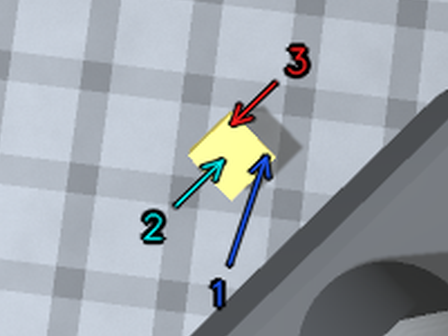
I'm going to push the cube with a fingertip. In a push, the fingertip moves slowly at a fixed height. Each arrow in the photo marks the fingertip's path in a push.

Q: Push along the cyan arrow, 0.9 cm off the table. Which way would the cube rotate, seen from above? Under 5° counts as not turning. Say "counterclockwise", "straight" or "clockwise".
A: straight
